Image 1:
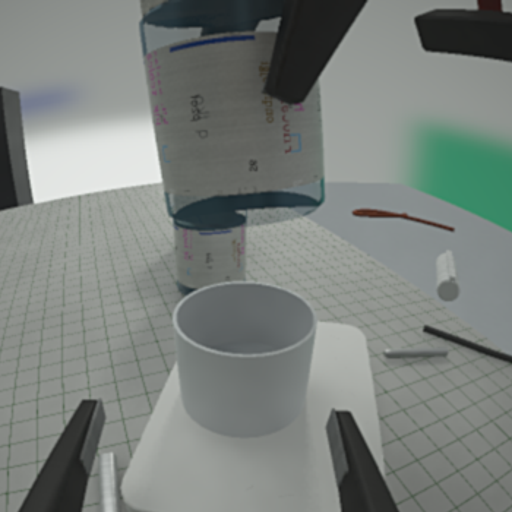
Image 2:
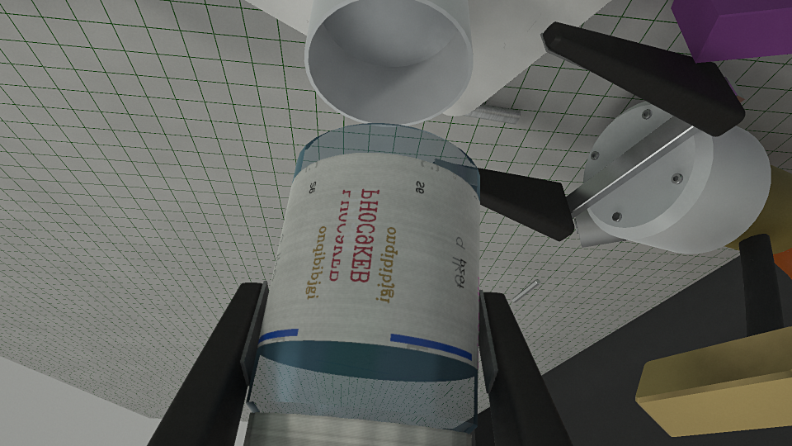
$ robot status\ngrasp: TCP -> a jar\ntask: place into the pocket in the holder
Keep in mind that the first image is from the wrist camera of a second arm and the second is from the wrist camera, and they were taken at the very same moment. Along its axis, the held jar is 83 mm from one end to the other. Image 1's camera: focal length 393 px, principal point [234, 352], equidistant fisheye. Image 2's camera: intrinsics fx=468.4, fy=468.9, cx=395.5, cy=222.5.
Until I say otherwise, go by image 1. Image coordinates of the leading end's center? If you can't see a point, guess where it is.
[246, 206]
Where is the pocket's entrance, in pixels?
[245, 313]
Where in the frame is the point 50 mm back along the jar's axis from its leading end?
[231, 66]
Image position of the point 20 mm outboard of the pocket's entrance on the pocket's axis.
[246, 268]
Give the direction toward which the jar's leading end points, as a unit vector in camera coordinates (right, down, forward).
[0.10, 0.81, 0.57]
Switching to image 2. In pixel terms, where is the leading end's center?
[388, 175]
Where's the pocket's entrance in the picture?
[388, 69]
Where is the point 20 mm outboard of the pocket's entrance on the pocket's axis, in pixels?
[387, 111]
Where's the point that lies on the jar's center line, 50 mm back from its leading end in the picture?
[370, 338]
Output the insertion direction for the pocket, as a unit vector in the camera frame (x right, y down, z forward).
[0.02, -0.86, 0.51]
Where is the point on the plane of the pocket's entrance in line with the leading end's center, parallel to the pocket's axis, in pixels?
[392, 72]
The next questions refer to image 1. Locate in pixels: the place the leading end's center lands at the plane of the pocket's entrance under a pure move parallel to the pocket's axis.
[244, 315]
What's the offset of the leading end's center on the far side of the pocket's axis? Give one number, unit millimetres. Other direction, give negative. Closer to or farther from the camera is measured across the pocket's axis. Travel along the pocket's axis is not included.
-1.6
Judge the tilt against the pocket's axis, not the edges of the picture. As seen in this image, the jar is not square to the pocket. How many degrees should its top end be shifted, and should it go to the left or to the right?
6 degrees, to the right
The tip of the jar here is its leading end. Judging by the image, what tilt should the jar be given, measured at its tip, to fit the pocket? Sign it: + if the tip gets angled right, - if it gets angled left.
-6°
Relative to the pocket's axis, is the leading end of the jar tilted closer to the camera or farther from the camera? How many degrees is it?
Closer, 1°
